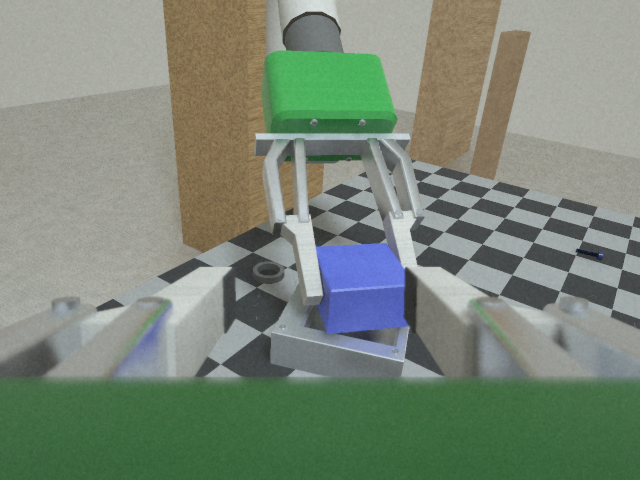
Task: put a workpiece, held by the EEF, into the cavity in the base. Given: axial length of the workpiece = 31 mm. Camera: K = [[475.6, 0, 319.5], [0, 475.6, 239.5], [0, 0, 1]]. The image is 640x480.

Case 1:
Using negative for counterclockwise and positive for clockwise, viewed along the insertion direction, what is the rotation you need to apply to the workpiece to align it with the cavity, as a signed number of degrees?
+27°
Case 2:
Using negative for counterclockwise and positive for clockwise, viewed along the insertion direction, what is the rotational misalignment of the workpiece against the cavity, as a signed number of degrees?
-27°
